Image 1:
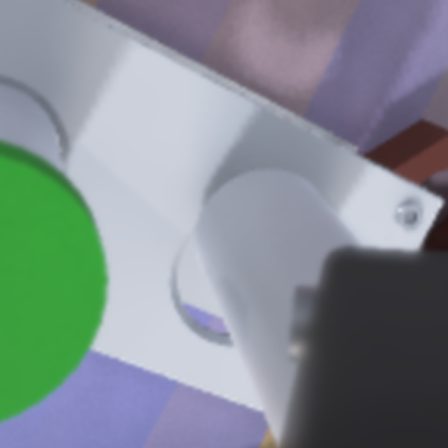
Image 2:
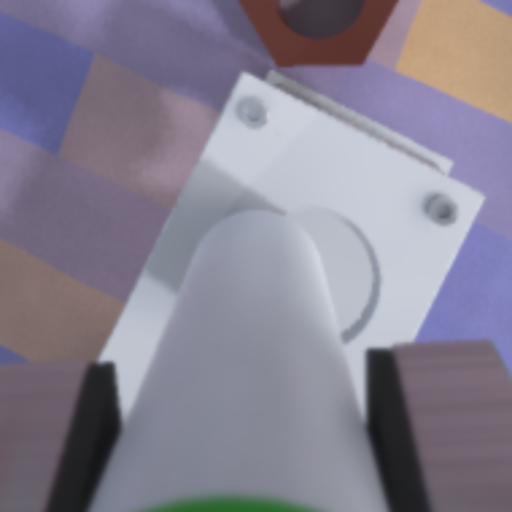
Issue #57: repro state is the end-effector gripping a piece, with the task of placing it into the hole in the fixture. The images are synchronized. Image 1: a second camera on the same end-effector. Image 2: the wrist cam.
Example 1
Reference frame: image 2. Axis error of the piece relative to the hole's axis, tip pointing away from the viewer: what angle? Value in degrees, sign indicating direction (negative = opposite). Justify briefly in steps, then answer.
If it were straight, the piece would be seen about 17° from end-on
It's seen about 14° from end-on
Its tail end leans 17 - 14 = 3° toward the viewer, so its tip points away from the viewer
Answer: 3
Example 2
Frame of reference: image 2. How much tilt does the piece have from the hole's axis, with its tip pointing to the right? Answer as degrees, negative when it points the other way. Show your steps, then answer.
Tip at (256, 275)
50 mm back along its center line: (248, 396)
If it were straight, that would be at (197, 399)
The difference has a component of 47.5 px to the right
At about 9.27 px/mm, that's 47.5 / 9.27 = 5.1 mm
Its tail end leans asin(5.1 / 50) = 6° that way, so its tip points to the left
Answer: -6
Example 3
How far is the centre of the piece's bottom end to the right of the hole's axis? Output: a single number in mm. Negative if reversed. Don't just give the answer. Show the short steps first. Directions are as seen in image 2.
Tip at (256, 275), hole at (306, 279)
Gap along the axis ≈ 2.8 mm
Pushed straight in, it lands at (258, 270)
Its miss has a component of 48.0 px to the left
Scale that way ≈ 5.74 px/mm
Offset = 48.0 / 5.74 = 8.4 mm
Answer: -8.4
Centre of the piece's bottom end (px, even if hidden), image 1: (261, 231)
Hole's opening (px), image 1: (247, 274)
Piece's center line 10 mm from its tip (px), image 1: (277, 256)
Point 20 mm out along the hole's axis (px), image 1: (278, 319)
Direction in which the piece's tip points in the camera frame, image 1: [-0.36, -0.27, 0.89]
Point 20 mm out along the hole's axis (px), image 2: (297, 316)
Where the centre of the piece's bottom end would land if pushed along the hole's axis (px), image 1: (257, 226)
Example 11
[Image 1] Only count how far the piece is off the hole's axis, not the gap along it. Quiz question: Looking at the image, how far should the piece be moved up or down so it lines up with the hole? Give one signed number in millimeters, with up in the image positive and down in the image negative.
-8.3 mm
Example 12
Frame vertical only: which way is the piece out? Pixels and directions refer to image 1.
Toward the top
